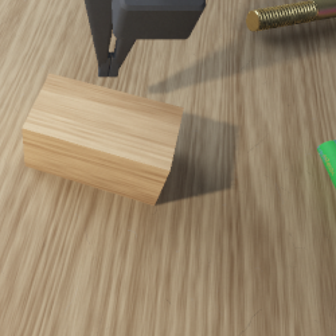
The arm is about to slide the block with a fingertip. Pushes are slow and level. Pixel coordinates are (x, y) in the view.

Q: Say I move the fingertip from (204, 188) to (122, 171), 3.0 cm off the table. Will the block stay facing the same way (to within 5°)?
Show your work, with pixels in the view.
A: In the view, it goes mostly left.
The center of mass is at (100, 138). Projected to the push's height, it's at (101, 132).
The push's line passes below the center of mass.
Pushing left, below the center of mass, turns it clockwise.
Answer: No.
